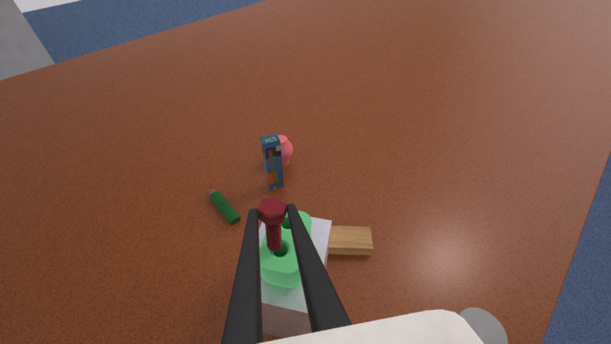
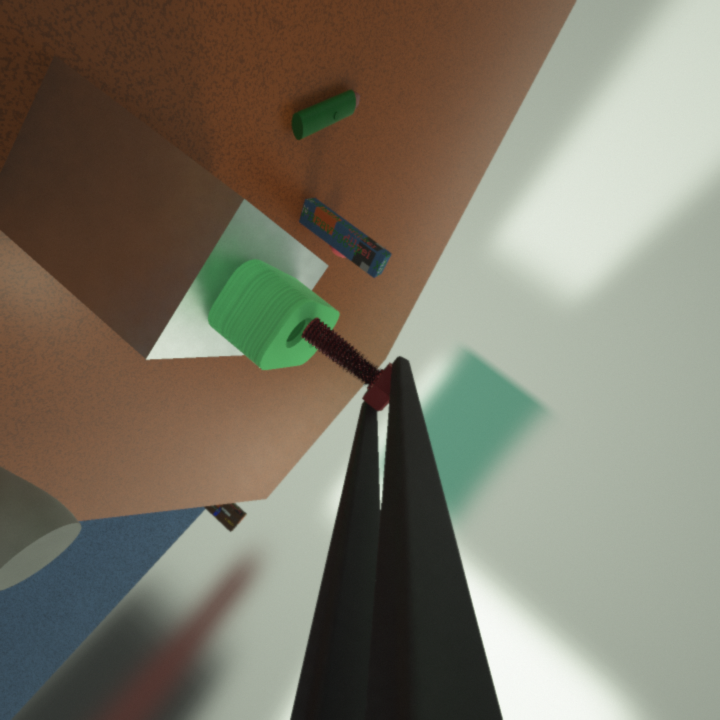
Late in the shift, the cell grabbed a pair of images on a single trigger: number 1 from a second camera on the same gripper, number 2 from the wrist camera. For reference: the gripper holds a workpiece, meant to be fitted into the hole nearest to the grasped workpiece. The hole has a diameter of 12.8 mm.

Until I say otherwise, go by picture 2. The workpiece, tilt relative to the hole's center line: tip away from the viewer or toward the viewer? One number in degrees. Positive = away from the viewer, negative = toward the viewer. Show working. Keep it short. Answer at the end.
If it were straight, the workpiece would be seen about 71° from end-on
It's seen about 77° from end-on
Its rear end leans 77 - 71 = 6° away from the viewer, so its tip points toward the viewer
Answer: -6
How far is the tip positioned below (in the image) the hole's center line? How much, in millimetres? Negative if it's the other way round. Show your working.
Tip at (309, 327), hole at (299, 333)
Gap along the axis ≈ 2.1 mm
Pushed straight in, it lands at (306, 324)
Its miss has a component of 11.0 px toward the top of the picture
Scale that way ≈ 2.26 px/mm
Offset = 11.0 / 2.26 = 4.9 mm
Answer: -4.9
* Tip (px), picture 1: (274, 245)
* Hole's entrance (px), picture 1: (279, 248)
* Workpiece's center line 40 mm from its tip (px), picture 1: (272, 212)
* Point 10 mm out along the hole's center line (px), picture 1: (279, 242)
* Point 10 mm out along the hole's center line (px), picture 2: (316, 346)
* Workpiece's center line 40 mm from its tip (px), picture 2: (380, 383)
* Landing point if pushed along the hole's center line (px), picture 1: (274, 246)
